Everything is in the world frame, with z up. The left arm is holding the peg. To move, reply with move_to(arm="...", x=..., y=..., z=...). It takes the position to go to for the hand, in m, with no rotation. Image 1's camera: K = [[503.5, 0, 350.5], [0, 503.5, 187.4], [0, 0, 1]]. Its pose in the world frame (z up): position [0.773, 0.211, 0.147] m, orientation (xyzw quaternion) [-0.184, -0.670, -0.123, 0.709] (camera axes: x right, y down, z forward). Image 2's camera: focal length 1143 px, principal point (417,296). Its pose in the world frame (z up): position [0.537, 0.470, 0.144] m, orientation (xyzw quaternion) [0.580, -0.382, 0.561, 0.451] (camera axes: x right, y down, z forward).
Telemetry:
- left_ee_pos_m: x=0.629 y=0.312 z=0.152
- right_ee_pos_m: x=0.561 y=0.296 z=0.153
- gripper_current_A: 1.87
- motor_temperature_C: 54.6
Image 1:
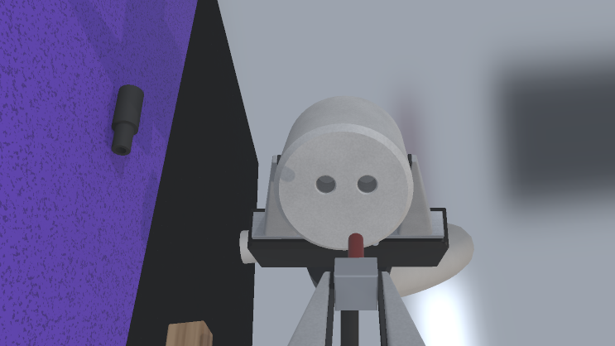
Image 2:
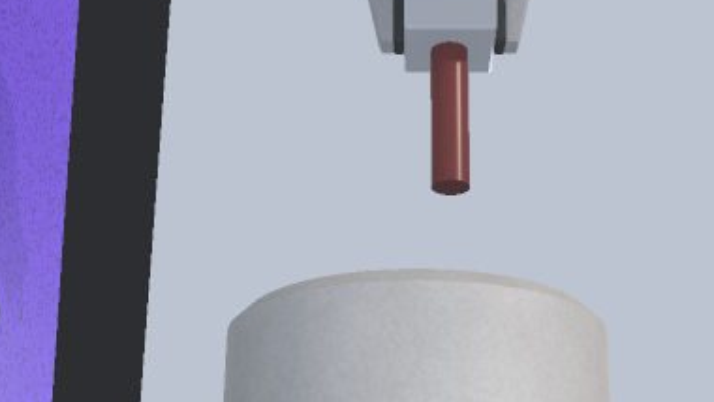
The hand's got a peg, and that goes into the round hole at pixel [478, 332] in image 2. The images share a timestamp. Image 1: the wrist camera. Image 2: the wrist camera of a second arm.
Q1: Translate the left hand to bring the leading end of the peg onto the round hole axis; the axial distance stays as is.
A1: move_to(arm="left", x=0.629, y=0.297, z=0.158)
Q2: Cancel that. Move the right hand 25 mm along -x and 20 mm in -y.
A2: move_to(arm="right", x=0.536, y=0.276, z=0.153)
